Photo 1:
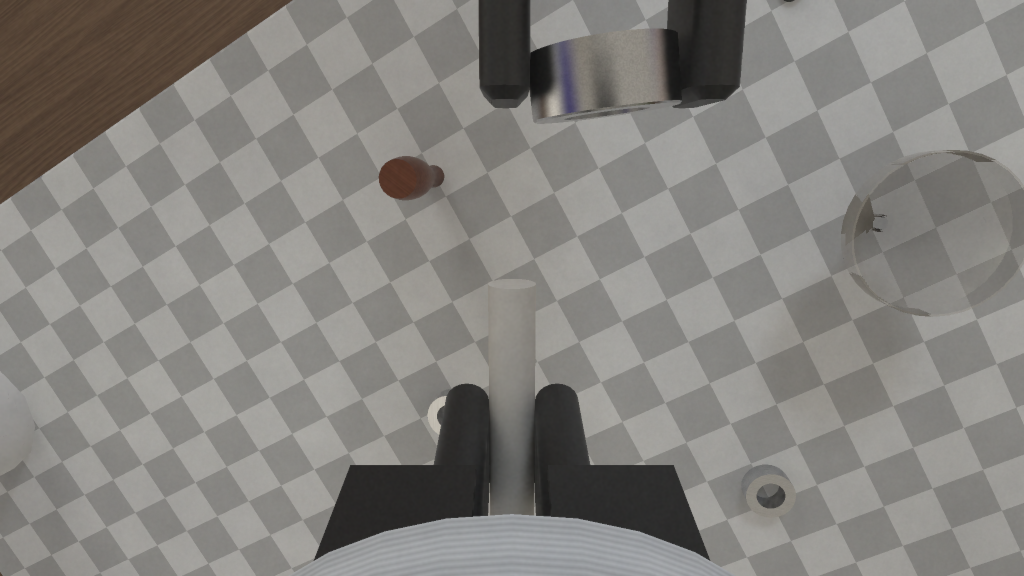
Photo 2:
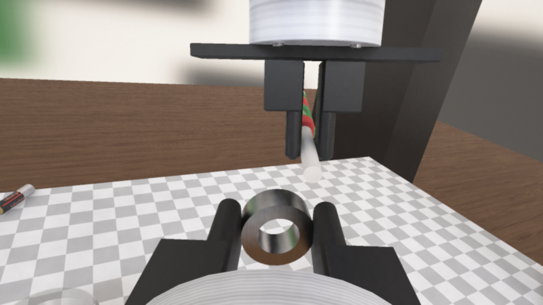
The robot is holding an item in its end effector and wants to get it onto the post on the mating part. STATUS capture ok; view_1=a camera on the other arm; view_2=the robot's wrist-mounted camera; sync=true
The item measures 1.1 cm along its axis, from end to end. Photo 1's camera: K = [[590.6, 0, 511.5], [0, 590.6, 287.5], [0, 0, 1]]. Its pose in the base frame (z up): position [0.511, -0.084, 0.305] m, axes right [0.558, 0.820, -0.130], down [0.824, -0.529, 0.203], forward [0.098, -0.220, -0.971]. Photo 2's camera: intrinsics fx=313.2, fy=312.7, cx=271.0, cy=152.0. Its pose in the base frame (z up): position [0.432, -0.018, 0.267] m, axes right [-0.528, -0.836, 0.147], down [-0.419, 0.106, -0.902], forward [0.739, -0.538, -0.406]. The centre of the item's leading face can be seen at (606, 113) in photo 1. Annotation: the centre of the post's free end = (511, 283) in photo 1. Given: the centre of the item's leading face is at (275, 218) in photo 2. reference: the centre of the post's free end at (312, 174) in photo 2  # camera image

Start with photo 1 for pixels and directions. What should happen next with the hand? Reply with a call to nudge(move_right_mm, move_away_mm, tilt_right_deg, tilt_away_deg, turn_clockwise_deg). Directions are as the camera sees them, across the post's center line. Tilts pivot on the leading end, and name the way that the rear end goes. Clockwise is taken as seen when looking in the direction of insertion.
nudge(-15.6, -4.8, 7, 0, 0)
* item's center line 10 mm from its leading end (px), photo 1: (600, 51)
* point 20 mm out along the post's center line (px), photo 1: (511, 166)
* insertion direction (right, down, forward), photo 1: [0.00, 0.98, 0.22]
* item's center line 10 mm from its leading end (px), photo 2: (278, 235)
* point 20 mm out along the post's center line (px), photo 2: (317, 198)
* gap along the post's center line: 29 mm
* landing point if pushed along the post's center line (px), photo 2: (276, 180)
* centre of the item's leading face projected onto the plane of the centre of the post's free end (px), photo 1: (600, 279)
